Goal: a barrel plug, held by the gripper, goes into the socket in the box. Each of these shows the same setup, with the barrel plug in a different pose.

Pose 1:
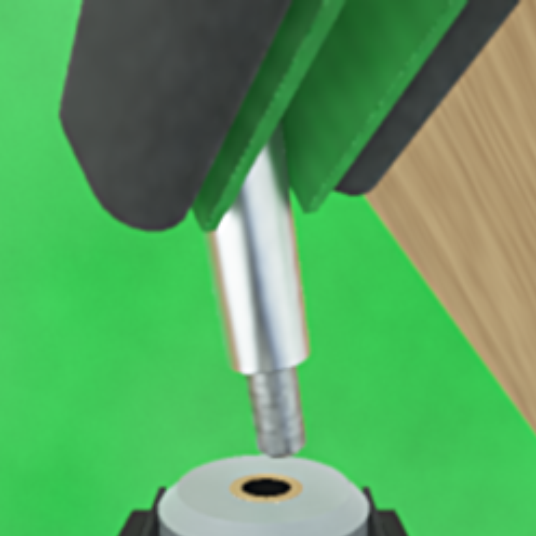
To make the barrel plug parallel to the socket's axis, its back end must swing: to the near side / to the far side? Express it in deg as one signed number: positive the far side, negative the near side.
7
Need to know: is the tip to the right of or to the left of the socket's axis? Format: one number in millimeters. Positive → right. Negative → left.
1.9
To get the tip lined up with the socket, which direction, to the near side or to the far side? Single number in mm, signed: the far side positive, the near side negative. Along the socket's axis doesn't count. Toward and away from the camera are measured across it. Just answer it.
1.2

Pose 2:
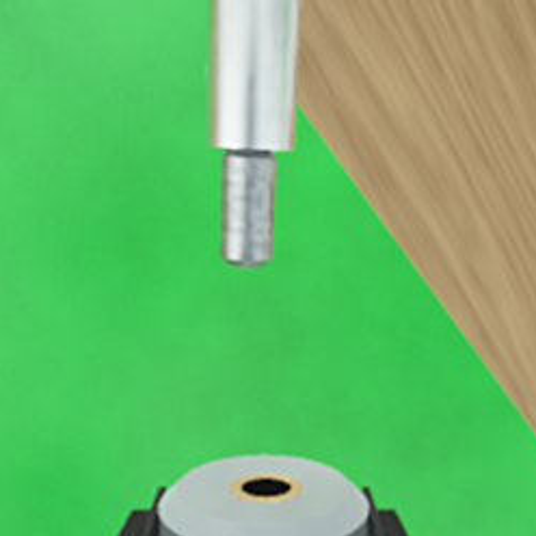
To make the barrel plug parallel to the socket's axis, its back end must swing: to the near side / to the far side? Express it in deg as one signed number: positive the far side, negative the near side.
1
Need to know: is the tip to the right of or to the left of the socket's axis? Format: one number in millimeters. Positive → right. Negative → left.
-2.0
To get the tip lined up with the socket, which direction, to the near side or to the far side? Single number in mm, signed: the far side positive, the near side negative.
-2.4

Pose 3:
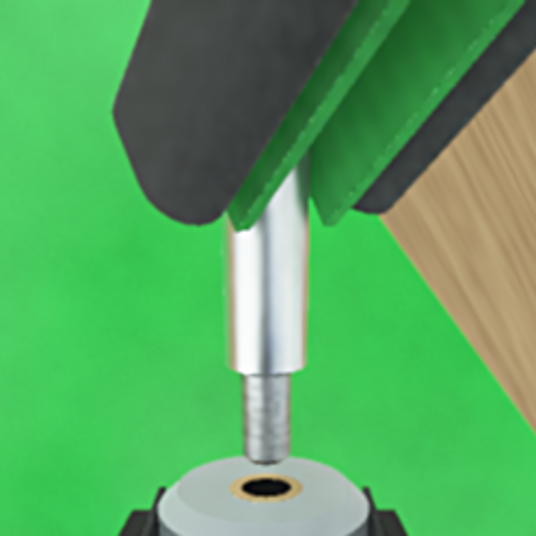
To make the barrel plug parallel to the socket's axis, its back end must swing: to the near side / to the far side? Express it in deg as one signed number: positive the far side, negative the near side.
0
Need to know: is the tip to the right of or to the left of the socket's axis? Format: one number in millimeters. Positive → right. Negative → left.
0.0
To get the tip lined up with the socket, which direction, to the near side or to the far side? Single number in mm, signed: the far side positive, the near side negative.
0.0

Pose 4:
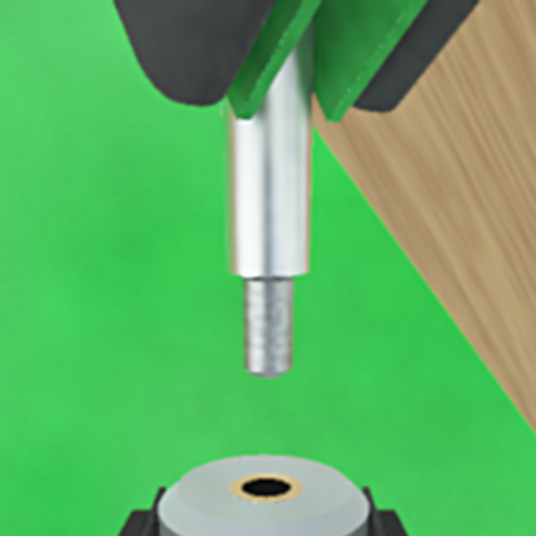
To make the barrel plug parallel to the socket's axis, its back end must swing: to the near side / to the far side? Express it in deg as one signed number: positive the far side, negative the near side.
0
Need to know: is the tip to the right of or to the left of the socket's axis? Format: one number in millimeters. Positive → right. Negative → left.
0.2
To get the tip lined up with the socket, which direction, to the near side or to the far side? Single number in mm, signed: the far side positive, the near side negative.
-2.4
